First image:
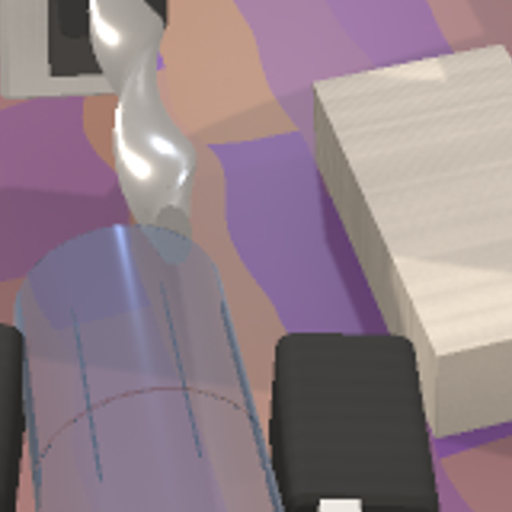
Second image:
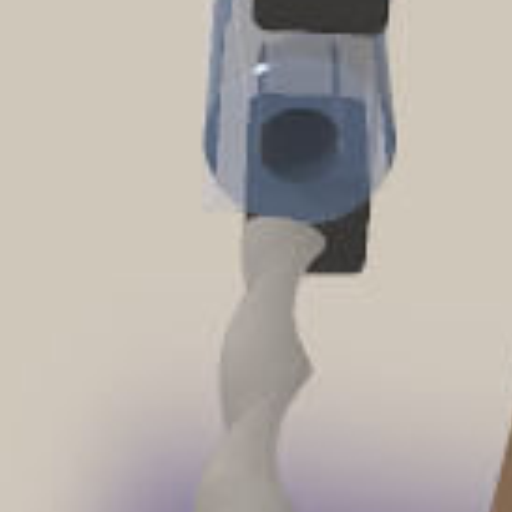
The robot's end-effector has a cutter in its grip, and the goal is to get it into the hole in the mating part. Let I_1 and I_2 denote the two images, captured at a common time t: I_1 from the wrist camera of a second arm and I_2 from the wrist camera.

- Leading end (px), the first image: (173, 235)
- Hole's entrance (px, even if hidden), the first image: (118, 302)
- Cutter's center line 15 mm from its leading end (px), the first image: (146, 115)
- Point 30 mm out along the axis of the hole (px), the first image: (76, 81)
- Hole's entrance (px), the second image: (299, 145)
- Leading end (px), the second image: (284, 234)
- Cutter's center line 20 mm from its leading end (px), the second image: (264, 373)
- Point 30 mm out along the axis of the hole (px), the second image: (302, 349)
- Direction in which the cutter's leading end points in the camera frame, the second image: [0.10, -0.45, 0.89]
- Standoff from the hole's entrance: 6 mm
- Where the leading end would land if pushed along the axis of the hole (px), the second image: (284, 197)
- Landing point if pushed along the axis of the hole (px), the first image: (185, 285)
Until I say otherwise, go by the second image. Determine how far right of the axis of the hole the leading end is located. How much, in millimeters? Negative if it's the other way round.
-1
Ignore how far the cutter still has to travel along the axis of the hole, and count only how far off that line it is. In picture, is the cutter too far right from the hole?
No
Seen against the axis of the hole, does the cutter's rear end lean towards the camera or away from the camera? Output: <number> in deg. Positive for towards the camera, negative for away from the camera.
0
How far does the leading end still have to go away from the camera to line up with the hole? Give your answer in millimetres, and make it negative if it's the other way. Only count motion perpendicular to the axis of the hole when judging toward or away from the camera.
-5
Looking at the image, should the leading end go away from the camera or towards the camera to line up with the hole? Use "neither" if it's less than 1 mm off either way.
Towards
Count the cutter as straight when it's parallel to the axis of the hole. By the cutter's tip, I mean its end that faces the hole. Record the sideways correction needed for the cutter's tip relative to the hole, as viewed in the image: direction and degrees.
Left, 4°
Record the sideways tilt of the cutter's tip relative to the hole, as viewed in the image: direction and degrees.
Right, 4°
